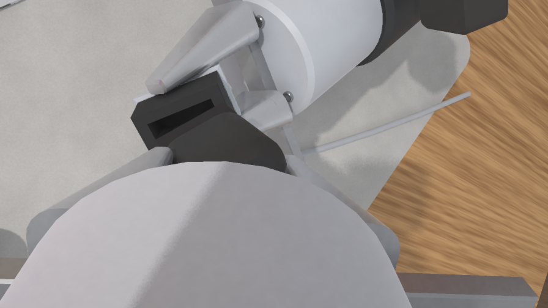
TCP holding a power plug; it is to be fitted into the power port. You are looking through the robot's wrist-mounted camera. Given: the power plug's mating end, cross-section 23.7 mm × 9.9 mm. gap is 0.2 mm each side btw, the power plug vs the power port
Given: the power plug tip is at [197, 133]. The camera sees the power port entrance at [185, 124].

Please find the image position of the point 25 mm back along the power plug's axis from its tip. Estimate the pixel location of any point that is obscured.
[215, 156]
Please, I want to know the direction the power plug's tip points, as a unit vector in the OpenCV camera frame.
[-0.35, -0.29, 0.89]
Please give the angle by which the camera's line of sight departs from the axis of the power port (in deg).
21°
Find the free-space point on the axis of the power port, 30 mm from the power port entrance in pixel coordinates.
[179, 160]
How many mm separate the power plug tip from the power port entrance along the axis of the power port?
16.8 mm
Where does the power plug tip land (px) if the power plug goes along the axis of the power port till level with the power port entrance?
[198, 116]
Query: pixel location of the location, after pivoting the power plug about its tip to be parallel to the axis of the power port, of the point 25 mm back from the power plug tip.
[193, 167]
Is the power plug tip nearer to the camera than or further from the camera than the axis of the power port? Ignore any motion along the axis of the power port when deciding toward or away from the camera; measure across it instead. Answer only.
Nearer
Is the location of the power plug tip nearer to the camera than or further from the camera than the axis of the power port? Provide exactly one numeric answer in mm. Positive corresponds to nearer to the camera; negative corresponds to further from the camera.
3.7
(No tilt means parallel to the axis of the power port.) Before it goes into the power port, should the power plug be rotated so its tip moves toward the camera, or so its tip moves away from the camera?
It should be rotated so its tip moves toward the camera.
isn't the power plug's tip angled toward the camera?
no
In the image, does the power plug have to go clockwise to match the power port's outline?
Yes.
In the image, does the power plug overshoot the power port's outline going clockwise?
No.
